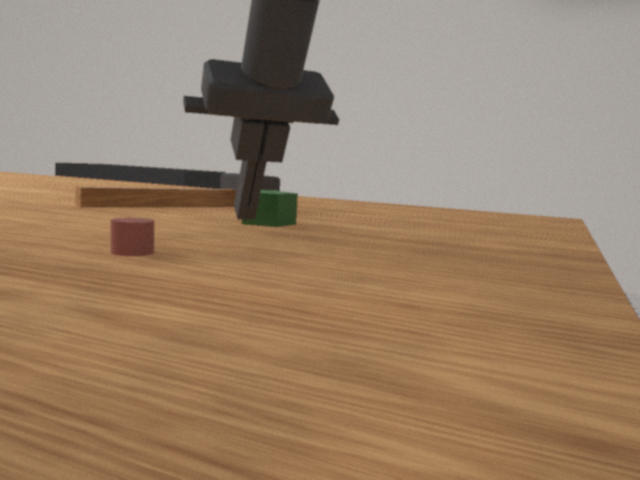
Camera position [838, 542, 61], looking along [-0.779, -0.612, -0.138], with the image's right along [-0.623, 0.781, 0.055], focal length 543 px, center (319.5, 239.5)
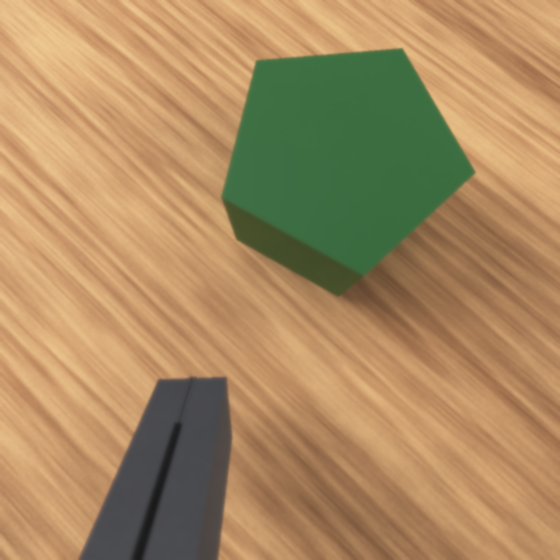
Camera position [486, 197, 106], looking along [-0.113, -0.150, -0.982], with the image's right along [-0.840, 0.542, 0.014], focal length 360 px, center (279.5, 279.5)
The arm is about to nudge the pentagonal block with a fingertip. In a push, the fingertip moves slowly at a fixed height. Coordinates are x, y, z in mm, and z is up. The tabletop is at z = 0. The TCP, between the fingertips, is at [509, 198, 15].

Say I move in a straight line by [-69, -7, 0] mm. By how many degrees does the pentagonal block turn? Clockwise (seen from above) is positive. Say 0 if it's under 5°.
-46

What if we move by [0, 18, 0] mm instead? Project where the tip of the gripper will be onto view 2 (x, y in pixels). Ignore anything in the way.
[236, 474]

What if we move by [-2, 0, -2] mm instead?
[206, 400]
